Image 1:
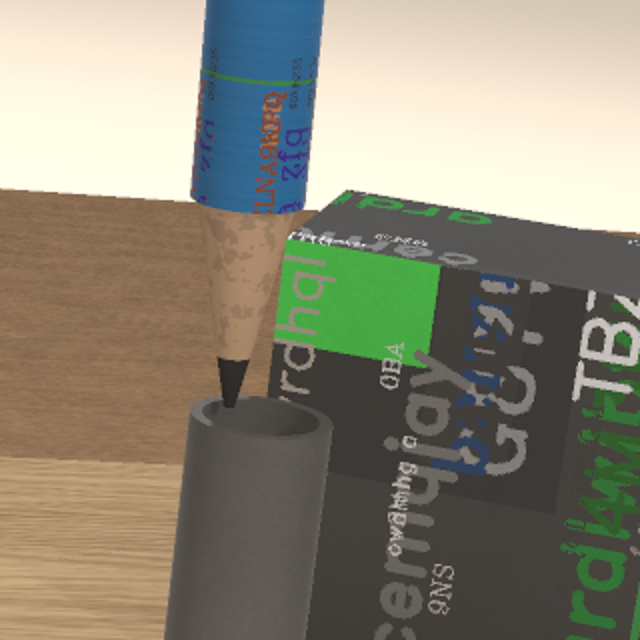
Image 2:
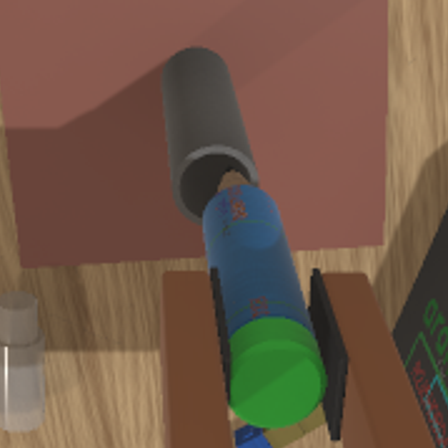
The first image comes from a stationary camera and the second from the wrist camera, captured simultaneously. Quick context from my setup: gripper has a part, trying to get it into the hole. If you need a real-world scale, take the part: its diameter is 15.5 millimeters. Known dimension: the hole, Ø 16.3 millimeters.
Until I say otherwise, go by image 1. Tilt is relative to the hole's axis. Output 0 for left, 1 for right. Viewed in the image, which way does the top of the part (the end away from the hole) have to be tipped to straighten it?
1

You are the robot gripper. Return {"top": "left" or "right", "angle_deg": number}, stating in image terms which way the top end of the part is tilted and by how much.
{"top": "left", "angle_deg": 1.5}

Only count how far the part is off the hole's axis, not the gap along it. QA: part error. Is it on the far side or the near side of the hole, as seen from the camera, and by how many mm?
Far side, 3 mm

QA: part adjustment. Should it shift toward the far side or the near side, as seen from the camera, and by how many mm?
Near side, 3 mm
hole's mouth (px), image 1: (261, 416)
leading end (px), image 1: (229, 406)
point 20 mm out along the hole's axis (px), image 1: (278, 275)
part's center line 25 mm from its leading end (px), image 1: (244, 229)
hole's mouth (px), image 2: (215, 187)
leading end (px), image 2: (229, 169)
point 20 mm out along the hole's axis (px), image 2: (222, 225)
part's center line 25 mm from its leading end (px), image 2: (239, 213)
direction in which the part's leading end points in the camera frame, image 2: [0.01, -0.41, 0.91]
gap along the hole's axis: 0 mm
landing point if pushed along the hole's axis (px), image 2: (229, 168)
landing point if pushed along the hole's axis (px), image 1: (228, 407)

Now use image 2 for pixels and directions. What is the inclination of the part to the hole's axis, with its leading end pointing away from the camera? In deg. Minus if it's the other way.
1.6

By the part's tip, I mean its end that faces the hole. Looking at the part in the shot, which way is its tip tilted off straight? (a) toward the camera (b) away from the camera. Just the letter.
b
